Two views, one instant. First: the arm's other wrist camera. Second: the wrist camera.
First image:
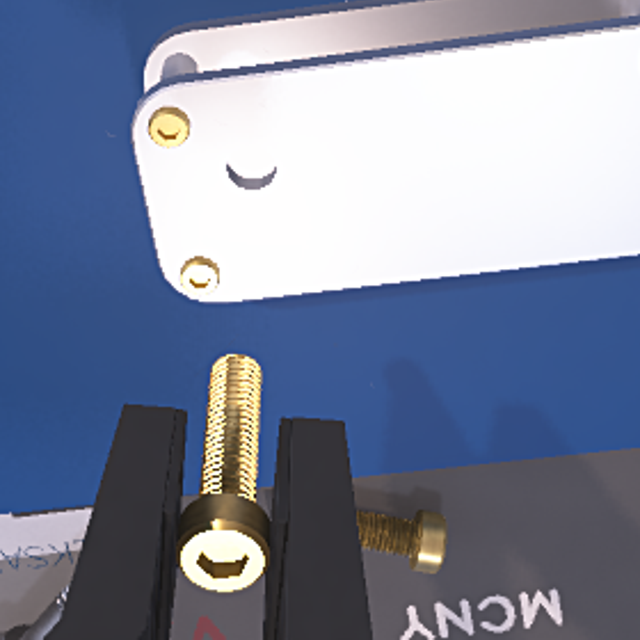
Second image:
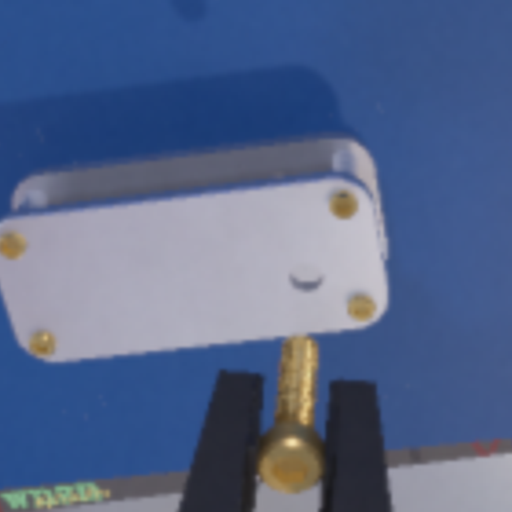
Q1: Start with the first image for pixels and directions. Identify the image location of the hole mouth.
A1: [251, 168]
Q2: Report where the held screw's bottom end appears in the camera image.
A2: [236, 372]
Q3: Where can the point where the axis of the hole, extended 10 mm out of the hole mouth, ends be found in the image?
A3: [248, 209]
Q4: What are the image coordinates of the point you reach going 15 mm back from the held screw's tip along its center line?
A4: [229, 469]
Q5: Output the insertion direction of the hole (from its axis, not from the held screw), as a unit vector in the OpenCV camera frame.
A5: [0.03, -0.38, 0.92]
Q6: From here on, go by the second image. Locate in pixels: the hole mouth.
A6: [306, 277]
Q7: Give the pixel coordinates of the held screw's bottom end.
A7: [300, 348]
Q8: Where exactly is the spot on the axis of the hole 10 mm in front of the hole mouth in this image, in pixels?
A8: [303, 309]
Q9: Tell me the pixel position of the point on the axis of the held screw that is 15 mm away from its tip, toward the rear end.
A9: [295, 410]
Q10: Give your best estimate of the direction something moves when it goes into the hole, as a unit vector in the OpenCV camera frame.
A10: [0.03, -0.39, 0.92]
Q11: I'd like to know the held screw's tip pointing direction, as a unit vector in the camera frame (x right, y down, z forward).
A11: [0.03, -0.35, 0.94]
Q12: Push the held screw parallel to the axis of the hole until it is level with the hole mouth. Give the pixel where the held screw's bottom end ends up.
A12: [308, 240]
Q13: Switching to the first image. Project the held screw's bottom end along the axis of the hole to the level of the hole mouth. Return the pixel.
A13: [248, 222]
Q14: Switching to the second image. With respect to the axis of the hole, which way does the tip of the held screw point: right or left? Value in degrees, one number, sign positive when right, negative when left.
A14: 0
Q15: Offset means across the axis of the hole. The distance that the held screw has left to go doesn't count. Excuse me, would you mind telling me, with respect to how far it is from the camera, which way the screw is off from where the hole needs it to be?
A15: Too near the camera
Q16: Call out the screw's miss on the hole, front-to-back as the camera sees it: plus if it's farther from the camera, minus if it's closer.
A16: -8.3 mm
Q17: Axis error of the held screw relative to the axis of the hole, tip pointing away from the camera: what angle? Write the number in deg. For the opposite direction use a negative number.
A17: +3
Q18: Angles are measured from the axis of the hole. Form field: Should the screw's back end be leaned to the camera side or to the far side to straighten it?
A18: The back end should be leaned 3° to the far side.
